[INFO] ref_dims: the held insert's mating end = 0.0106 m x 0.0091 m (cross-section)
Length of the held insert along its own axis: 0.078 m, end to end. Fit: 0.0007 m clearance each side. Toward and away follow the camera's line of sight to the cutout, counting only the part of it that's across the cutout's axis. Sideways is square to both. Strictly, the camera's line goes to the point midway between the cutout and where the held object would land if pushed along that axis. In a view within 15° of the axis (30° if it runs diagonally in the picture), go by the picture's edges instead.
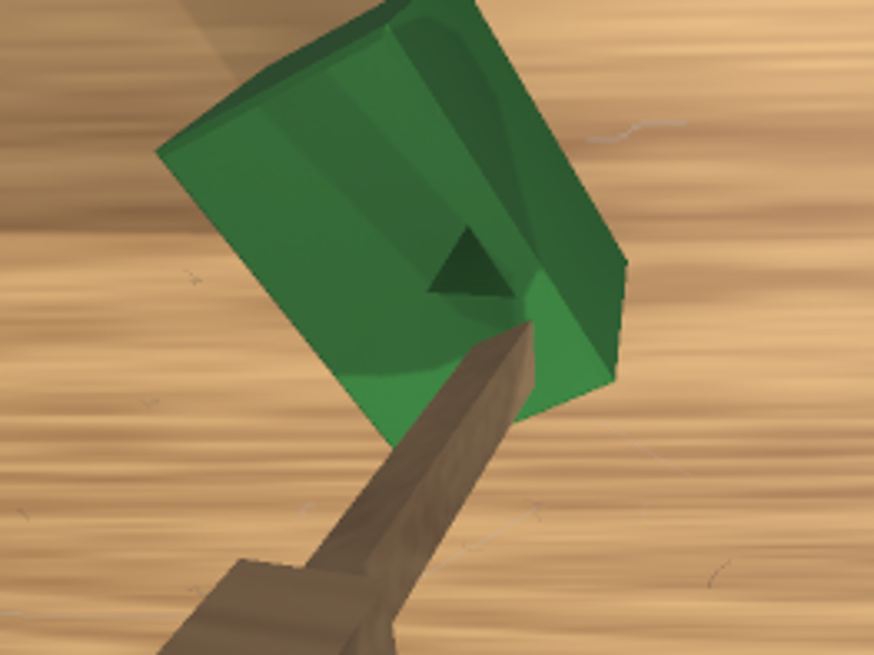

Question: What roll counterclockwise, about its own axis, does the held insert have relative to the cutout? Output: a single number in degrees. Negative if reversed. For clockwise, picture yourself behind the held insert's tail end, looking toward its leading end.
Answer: -26.9
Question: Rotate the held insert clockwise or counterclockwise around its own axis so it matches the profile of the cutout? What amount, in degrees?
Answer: counterclockwise, 26.9°
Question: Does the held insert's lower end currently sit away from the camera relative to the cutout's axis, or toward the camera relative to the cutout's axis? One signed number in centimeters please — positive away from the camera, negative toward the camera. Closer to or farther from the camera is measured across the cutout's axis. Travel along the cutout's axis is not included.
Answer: 0.8
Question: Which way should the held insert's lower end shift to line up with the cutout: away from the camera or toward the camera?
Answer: toward
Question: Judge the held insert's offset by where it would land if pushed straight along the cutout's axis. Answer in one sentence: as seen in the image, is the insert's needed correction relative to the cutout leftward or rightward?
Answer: Its needed correction is leftward.
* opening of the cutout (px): (470, 272)
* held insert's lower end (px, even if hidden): (515, 347)
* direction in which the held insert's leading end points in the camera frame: [0.19, -0.40, 0.90]
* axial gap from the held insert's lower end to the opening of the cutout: 0.3 cm
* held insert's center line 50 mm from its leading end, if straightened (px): (437, 627)
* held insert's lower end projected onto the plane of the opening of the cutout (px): (518, 335)
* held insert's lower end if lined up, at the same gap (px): (465, 283)
